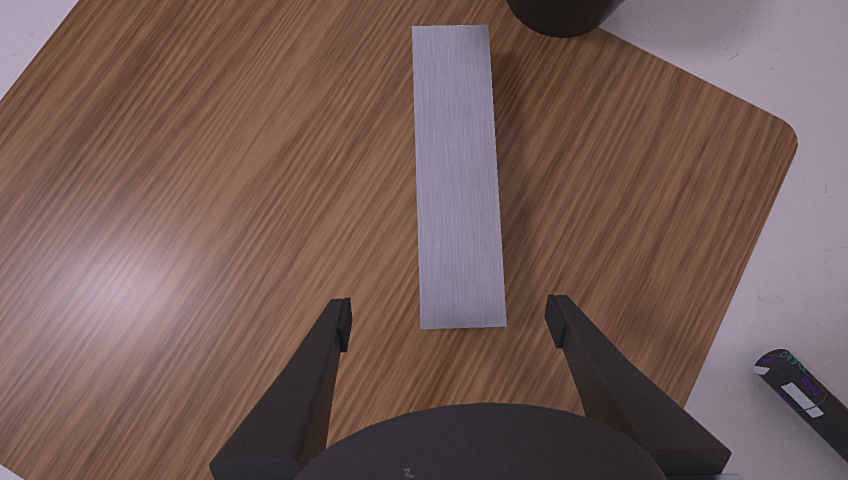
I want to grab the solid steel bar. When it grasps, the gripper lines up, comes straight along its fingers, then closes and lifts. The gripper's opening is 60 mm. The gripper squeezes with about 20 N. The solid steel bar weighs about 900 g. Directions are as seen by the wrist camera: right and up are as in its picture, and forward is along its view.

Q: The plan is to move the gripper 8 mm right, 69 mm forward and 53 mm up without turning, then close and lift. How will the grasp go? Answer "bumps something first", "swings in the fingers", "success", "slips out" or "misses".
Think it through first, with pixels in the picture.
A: Open fingertips: [392, 169] and [522, 168]
Their height above the table: 12 mm
Way in: clear.
The fingers overlap it by 19 mm from their tips.
Width at the pads: 34 mm
Once gripped, the pads press on it head-on.
Weight: about 900 g
Center of mass: [454, 176]
The pads can hold that.
Answer: success

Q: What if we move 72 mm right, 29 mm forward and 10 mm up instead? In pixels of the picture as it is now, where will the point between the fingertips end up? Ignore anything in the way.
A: [636, 269]

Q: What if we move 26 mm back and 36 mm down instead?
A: [454, 465]
